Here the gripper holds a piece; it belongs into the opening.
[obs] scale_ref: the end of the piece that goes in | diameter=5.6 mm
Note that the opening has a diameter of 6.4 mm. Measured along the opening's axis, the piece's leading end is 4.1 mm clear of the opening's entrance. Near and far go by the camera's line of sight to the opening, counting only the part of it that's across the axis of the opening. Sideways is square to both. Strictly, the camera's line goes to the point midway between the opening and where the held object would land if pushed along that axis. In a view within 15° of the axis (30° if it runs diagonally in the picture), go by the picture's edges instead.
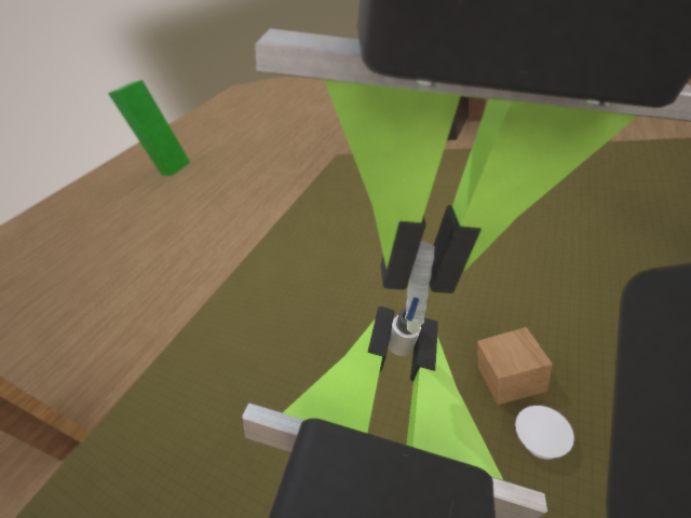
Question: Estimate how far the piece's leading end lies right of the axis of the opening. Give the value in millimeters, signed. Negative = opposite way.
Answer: +3.1
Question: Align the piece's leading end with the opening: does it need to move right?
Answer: No
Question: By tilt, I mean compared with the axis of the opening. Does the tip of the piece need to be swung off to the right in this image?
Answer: No.
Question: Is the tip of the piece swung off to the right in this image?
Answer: Yes.
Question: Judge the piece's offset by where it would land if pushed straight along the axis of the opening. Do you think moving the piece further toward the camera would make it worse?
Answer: Yes
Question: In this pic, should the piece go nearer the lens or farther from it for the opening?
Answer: Farther
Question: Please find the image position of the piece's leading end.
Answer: (413, 328)
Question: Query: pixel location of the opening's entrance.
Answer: (409, 316)
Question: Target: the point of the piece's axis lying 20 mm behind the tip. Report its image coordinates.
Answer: (417, 297)
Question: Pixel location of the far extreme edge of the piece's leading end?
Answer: (415, 322)
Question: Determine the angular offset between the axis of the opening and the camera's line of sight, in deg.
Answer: 37
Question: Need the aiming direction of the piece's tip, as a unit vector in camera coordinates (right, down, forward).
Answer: [0.06, 0.72, 0.69]
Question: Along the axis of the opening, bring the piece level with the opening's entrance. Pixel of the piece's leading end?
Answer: (411, 333)
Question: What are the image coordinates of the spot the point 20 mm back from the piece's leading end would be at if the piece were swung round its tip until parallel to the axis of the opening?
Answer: (424, 298)
